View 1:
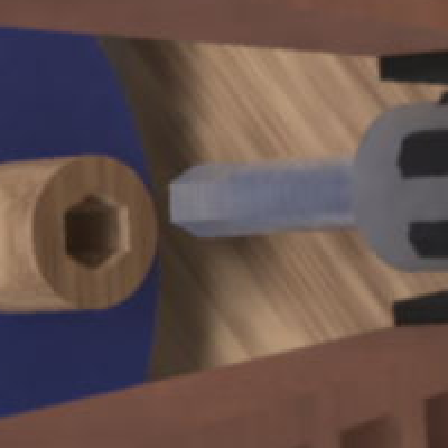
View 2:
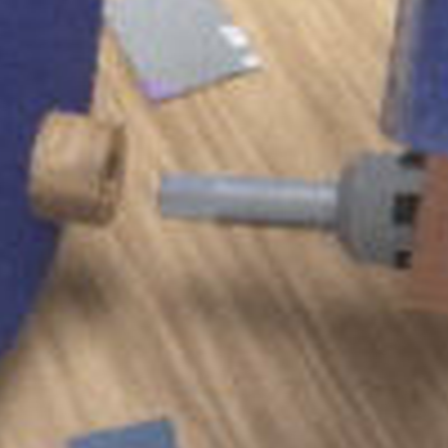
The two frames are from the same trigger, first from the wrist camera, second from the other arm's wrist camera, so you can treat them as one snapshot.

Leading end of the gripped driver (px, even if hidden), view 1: [194, 201]
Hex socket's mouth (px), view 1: [97, 231]
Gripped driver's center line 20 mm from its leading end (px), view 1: [319, 193]
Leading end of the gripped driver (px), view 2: [163, 195]
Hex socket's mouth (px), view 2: [113, 175]
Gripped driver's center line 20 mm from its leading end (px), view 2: [278, 202]
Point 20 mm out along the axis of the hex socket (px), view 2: [230, 193]
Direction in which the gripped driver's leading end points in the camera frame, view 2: [-0.94, -0.02, 0.35]
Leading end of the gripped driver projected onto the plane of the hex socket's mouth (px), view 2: [120, 188]
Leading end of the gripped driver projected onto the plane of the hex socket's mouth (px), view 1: [142, 205]
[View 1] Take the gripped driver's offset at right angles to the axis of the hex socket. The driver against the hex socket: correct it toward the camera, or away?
toward the camera
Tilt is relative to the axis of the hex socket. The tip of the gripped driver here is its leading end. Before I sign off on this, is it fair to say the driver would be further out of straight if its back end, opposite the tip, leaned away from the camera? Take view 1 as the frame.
No
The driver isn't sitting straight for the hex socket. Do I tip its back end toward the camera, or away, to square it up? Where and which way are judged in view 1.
Away
